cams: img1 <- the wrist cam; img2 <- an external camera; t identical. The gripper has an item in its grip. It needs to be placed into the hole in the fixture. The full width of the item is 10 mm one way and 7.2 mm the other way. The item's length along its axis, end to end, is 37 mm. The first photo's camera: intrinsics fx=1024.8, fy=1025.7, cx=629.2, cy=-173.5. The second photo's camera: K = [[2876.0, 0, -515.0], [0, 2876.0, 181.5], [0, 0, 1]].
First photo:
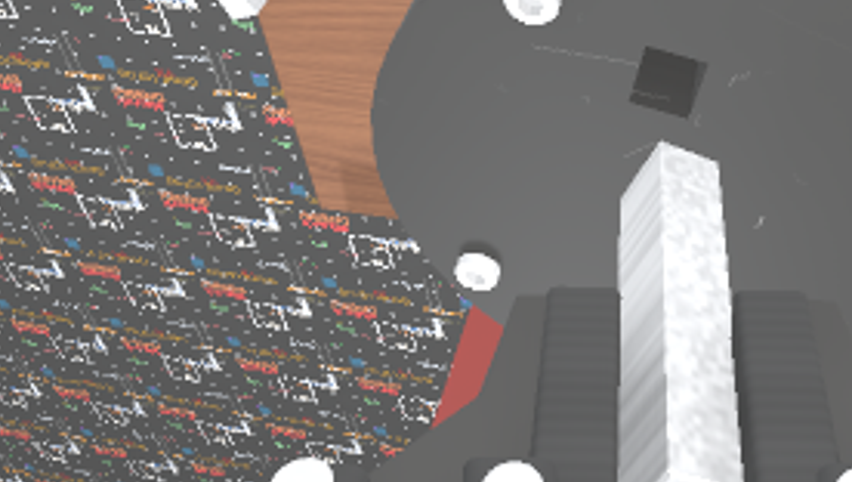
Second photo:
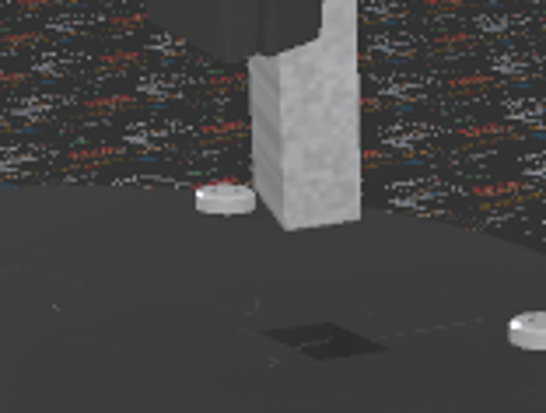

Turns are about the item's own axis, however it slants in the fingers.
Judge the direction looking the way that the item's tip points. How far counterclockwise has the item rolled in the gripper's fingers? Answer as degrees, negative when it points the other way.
-25.4
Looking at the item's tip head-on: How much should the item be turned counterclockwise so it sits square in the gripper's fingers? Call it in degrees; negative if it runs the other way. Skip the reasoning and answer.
-25.4
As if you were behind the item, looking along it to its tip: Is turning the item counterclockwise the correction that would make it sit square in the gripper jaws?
Yes
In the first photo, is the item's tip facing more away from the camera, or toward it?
Away
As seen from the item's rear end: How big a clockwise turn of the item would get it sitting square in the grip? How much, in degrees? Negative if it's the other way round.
-25.4
